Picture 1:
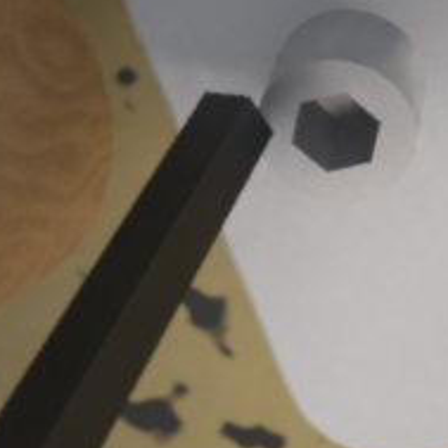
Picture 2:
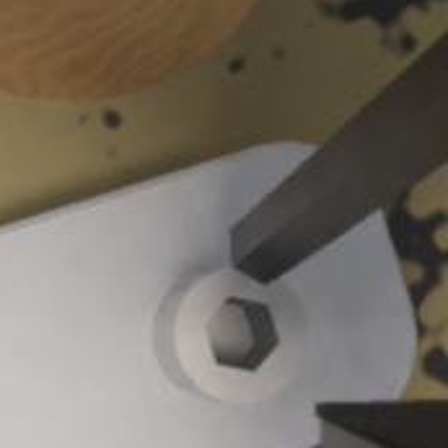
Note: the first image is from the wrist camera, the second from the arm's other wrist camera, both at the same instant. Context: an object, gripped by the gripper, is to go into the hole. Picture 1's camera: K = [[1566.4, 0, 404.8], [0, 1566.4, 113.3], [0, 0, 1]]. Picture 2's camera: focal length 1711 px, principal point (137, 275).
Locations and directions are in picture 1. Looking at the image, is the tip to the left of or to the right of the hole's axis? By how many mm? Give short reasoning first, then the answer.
Tip at (231, 125), hole at (335, 132)
Gap along the axis ≈ 2.4 mm
Pushed straight in, it lands at (237, 112)
Its miss has a component of 100.4 px left
Scale that way ≈ 11.35 px/mm
Offset = 100.4 / 11.35 = 8.8 mm
So: left, 8.8 mm
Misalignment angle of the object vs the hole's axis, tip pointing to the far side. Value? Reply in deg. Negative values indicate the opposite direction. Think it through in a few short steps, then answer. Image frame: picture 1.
If it were straight, the object would be seen about 31° from end-on
It's seen about 37° from end-on
Its back end leans 37 - 31 = 6° to the far side, so its tip points to the near side
So: -6
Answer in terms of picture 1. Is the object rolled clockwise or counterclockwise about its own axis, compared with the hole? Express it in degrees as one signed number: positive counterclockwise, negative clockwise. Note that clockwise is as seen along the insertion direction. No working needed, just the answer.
-17
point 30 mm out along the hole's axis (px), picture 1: (280, 335)
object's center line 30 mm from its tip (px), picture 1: (102, 342)
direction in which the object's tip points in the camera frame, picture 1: [0.21, -0.51, 0.83]
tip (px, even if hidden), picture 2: (262, 248)
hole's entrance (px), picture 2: (242, 334)
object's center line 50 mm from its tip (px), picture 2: (417, 125)
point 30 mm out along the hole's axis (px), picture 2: (337, 328)
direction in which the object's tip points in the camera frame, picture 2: [-0.16, 0.17, 0.97]
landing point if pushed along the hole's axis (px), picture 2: (255, 250)
